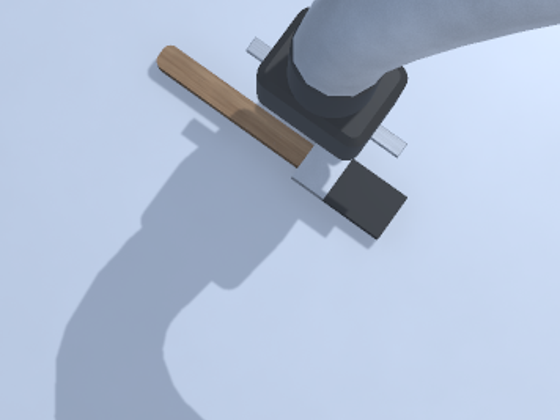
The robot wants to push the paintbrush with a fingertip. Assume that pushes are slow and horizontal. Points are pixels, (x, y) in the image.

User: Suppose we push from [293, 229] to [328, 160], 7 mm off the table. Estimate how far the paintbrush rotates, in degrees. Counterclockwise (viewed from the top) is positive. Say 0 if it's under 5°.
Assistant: 15
